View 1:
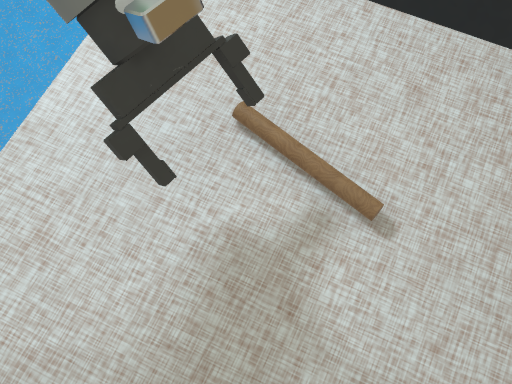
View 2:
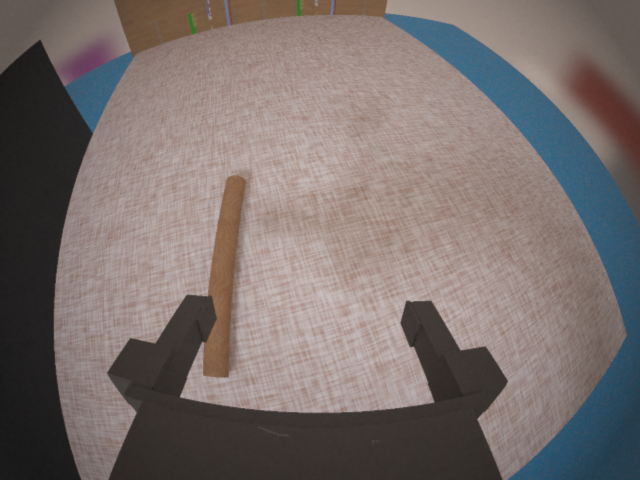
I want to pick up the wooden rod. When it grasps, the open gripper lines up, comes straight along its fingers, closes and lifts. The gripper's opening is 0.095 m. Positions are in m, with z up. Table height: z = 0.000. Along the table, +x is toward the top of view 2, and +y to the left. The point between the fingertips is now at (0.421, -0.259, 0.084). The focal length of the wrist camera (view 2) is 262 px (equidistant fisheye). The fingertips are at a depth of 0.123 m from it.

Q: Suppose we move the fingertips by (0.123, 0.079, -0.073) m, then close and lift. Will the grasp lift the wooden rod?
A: Yes

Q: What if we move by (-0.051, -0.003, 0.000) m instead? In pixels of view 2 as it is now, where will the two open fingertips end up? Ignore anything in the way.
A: (214, 408) and (414, 410)

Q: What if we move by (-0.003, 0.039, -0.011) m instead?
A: (160, 309) and (324, 322)
